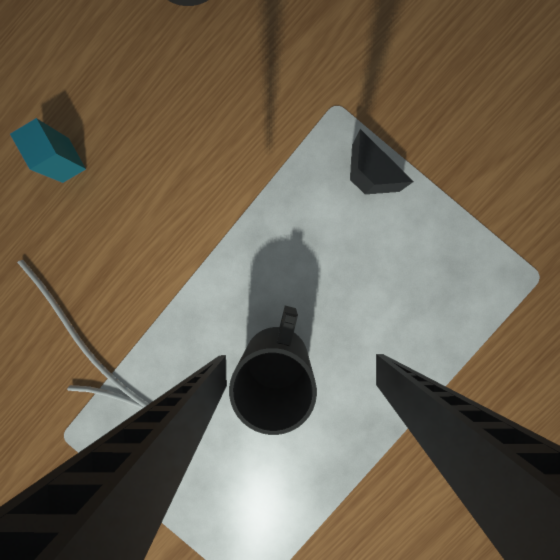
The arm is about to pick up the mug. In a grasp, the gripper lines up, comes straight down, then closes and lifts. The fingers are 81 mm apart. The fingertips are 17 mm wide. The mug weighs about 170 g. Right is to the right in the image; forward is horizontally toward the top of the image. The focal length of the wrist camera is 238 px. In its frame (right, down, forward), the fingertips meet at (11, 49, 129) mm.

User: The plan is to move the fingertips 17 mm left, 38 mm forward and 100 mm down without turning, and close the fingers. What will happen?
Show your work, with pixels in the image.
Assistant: Open fingertips: (234, 288) and (318, 287)
Their height above the table: 37 mm
Way in: clear.
Between the pads: nothing. They close 11 mm to the side of it.
Answer: The fingers miss it, and close on air.

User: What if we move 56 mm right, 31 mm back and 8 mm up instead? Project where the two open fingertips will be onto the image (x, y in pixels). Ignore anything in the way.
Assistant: (332, 437) and (493, 437)

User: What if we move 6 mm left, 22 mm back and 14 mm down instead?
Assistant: (222, 396) and (356, 395)

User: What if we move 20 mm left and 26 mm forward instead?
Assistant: (189, 323) and (338, 321)

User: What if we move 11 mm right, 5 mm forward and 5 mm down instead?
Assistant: (248, 357) and (392, 356)
